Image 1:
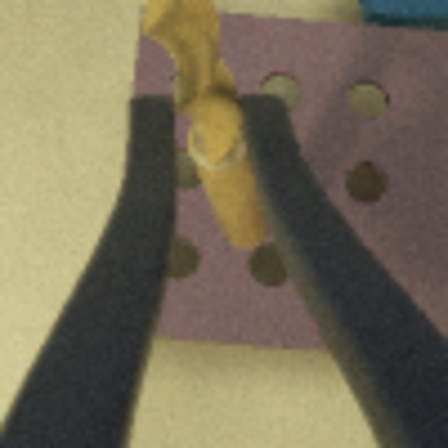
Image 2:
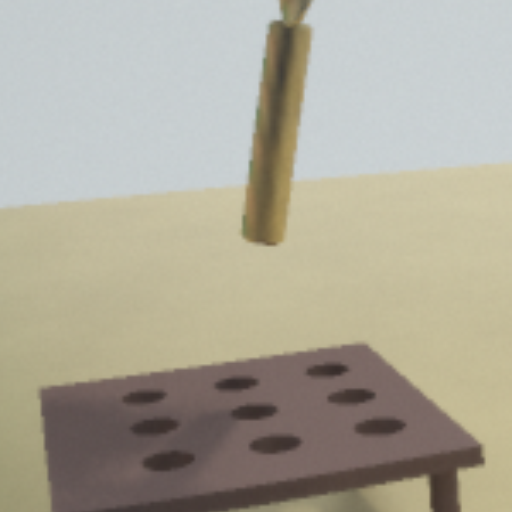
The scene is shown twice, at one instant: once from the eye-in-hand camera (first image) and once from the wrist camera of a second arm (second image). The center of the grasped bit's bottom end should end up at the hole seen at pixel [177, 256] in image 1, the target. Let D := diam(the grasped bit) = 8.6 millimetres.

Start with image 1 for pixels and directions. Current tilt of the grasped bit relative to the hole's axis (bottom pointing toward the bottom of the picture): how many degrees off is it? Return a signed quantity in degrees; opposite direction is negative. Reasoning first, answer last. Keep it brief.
Bottom at (246, 226)
50 mm back along its center line: (210, 117)
If it were straight, that would be at (284, 137)
The difference has a component of 23.7 px toward the top of the picture
At about 7.18 px/mm, that's 23.7 / 7.18 = 3.3 mm
Its top leans asin(3.3 / 50) = 4° that way, so its bottom points toward the bottom of the picture
Answer: 4
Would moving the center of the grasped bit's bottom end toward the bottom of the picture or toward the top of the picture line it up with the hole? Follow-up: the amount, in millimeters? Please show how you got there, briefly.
Bottom at (246, 226), hole at (177, 256)
Gap along the axis ≈ 28.0 mm
Pushed straight in, it lands at (232, 259)
Its miss has a component of 2.9 px toward the bottom of the picture
Scale that way ≈ 4.87 px/mm
Offset = 2.9 / 4.87 = 0.6 mm
Answer: Up, 0.6 mm
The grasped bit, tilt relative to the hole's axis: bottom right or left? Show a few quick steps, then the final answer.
Bottom at (246, 226)
50 mm back along its center line: (210, 117)
If it were straight, that would be at (284, 137)
The difference has a component of 72.2 px left
At about 7.56 px/mm, that's 72.2 / 7.56 = 9.6 mm
Its top leans asin(9.6 / 50) = 11° that way, so its bottom points right
Answer: Right
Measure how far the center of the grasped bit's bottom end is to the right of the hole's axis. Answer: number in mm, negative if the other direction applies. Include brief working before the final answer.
Bottom at (246, 226), hole at (177, 256)
Gap along the axis ≈ 28.0 mm
Pushed straight in, it lands at (232, 259)
Its miss has a component of 54.4 px right
Scale that way ≈ 5.03 px/mm
Offset = 54.4 / 5.03 = 10.8 mm
Answer: 10.8
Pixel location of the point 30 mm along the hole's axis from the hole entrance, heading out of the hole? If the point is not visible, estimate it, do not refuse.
(184, 221)
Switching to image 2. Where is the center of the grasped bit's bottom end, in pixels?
(262, 241)
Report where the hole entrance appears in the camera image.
(326, 370)
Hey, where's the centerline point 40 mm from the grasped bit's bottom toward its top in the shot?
(289, 35)
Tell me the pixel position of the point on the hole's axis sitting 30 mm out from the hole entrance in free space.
(314, 224)
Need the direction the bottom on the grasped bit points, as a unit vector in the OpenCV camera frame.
[-0.16, 0.98, 0.14]
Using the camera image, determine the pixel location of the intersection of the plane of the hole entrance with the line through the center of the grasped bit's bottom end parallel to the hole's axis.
(275, 378)
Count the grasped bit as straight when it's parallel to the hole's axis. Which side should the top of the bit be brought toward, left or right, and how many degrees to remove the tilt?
Left, 12°
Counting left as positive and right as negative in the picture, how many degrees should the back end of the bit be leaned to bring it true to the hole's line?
12°
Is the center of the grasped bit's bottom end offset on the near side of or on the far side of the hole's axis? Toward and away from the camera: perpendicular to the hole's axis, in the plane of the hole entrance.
Near side
